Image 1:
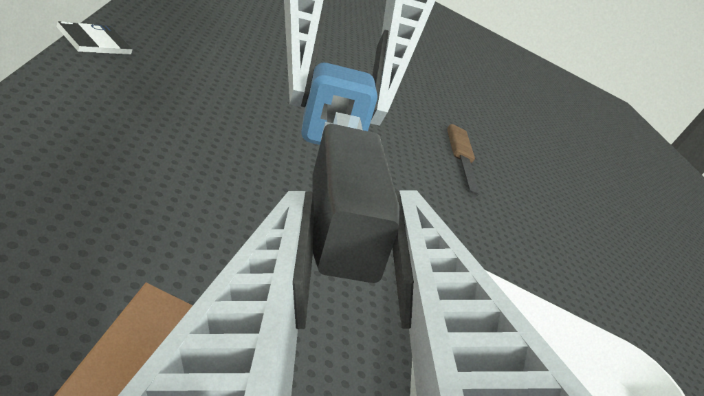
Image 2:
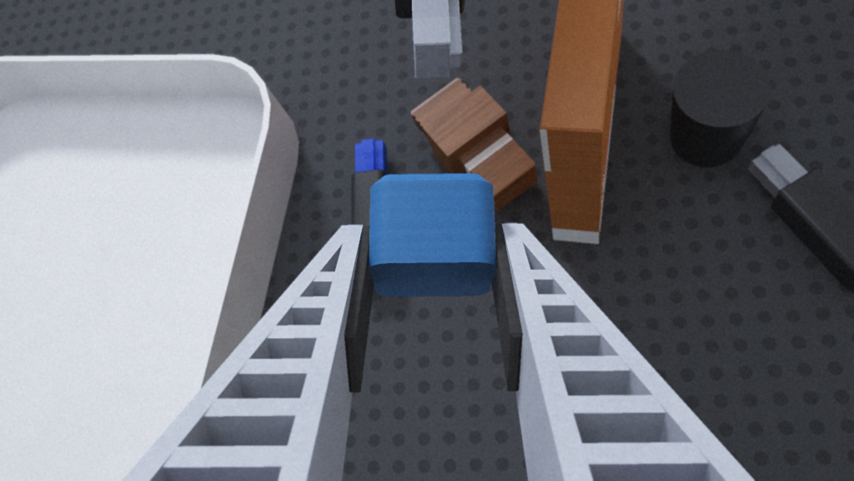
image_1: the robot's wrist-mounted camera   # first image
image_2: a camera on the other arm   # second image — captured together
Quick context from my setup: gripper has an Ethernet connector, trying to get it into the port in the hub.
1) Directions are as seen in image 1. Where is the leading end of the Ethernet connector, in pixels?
[342, 133]
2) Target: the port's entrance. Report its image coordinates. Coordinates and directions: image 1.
[339, 115]
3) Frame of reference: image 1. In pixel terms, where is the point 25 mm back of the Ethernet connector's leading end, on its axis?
[348, 175]
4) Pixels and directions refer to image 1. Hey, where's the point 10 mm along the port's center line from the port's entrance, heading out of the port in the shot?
[339, 127]
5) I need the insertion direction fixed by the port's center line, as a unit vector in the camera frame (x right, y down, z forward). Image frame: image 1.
[-0.03, -0.49, 0.87]
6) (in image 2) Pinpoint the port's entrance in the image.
[431, 193]
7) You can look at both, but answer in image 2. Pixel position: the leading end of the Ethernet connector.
[432, 62]
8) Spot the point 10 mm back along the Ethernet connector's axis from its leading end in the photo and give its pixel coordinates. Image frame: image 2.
[429, 15]
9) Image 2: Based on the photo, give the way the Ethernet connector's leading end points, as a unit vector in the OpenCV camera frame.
[0.04, 0.95, -0.30]
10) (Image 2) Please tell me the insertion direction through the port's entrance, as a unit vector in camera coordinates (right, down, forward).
[0.01, 0.95, -0.31]
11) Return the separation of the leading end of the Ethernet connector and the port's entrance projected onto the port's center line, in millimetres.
25
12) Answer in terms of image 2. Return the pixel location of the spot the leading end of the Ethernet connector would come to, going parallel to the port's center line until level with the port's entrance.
[433, 185]
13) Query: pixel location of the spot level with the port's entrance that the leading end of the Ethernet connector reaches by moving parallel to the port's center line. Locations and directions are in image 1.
[341, 103]
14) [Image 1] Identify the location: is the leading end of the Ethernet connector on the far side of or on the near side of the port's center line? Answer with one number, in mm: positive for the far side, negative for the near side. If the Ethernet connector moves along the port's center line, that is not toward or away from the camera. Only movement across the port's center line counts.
-4
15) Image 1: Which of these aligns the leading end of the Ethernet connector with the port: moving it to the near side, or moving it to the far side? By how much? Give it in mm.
4 mm to the far side
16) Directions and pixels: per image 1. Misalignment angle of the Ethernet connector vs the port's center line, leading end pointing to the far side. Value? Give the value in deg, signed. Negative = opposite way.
0
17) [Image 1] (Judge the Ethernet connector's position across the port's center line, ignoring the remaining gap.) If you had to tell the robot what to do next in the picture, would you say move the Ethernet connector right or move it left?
I'd say move it left.
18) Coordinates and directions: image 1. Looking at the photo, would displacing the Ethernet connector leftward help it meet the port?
Yes
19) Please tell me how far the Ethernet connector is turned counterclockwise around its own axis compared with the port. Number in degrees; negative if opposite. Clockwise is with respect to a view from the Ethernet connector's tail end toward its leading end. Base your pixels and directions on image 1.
0
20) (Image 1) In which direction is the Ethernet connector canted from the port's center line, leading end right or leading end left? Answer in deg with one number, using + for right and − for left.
-2
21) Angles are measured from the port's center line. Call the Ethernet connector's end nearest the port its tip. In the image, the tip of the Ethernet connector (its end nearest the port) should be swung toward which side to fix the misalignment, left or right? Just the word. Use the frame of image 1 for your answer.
right
